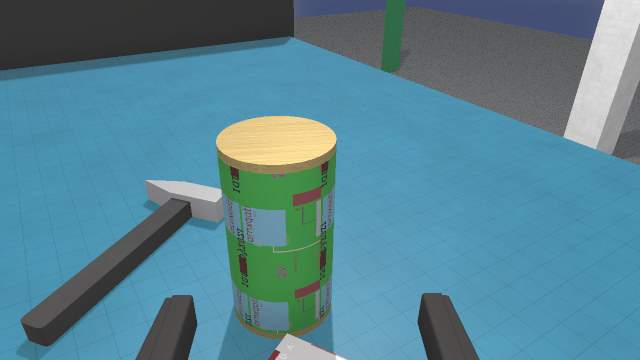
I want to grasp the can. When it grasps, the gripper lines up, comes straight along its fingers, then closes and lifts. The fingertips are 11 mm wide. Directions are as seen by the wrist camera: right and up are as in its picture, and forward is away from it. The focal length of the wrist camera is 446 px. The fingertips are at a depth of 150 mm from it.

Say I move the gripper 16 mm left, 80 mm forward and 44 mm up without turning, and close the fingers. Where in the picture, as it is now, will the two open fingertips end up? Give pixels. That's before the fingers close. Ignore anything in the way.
(207, 178) and (353, 177)

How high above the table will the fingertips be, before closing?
111 mm

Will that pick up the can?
No

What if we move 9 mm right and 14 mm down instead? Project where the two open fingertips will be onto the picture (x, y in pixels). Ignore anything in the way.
(223, 353) and (447, 350)

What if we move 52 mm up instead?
(195, 154) and (419, 154)
